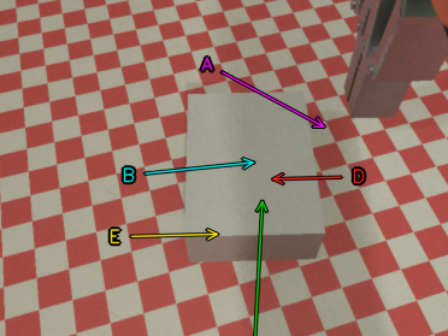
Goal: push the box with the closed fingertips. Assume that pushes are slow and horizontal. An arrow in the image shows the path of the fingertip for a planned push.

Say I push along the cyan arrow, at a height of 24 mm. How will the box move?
It slides along with almost no turn.
